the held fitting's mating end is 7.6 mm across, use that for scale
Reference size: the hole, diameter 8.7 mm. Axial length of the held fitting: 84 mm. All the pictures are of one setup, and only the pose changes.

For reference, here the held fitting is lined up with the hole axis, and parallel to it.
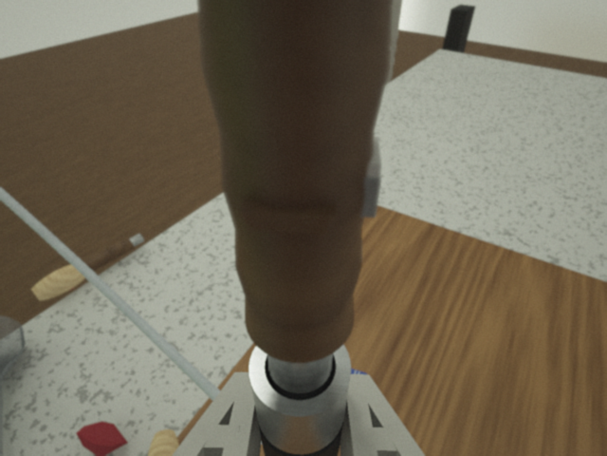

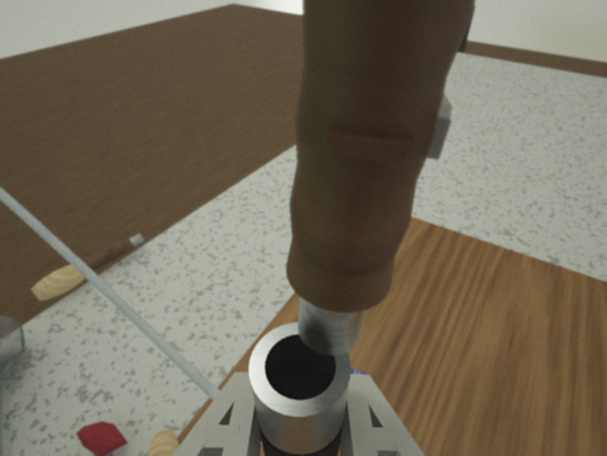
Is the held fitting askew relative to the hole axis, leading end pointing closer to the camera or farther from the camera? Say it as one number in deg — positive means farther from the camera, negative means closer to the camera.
-3

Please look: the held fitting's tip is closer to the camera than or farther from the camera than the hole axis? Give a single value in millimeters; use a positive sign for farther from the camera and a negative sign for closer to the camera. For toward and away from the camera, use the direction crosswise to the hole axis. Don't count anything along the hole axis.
3

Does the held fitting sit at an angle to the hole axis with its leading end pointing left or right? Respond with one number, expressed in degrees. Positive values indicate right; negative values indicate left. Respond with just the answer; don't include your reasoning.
-4

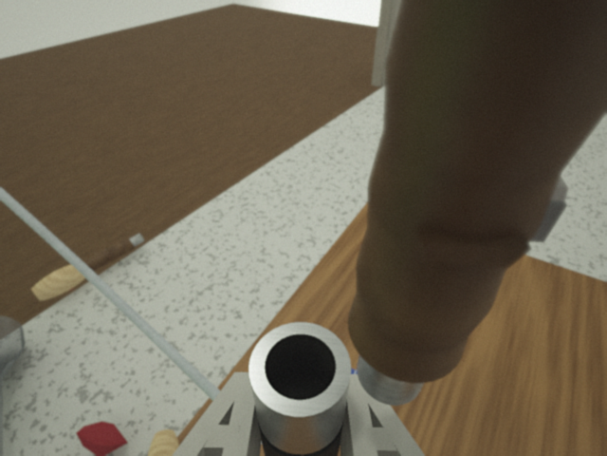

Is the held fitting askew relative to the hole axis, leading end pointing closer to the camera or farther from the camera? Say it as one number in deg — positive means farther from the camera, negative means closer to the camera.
3

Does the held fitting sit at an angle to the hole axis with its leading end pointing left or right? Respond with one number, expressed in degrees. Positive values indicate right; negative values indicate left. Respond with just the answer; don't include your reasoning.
-1

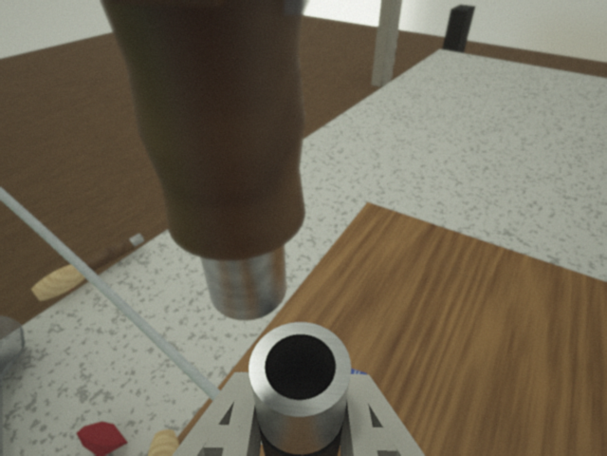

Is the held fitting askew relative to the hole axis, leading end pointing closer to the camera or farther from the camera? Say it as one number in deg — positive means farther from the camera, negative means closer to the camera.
0

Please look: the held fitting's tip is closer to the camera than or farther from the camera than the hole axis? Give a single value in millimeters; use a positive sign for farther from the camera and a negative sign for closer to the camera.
1

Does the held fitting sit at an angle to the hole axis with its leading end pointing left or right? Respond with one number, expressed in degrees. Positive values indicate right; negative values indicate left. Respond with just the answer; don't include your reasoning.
0

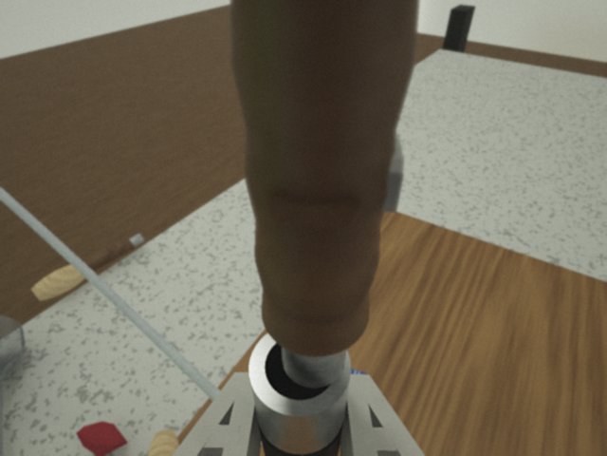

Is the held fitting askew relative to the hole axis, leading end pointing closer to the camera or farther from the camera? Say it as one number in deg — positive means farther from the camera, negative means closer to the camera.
0

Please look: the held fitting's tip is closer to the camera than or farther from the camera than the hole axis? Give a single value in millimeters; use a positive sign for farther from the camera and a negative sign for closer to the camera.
1

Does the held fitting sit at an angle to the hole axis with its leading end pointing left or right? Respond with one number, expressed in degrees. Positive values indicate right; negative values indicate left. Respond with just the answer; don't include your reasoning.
0

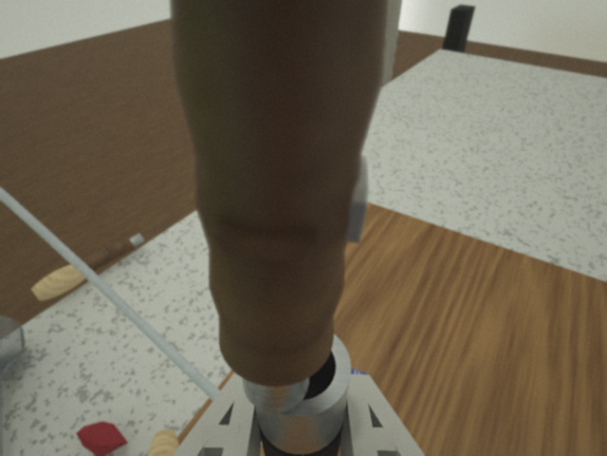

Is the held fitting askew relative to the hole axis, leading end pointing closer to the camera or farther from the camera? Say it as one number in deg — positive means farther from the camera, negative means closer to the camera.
1

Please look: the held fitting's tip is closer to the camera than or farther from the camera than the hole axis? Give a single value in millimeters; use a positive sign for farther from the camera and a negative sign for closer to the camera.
-2

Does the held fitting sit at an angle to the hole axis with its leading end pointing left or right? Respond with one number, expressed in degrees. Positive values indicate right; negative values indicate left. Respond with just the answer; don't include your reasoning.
-3
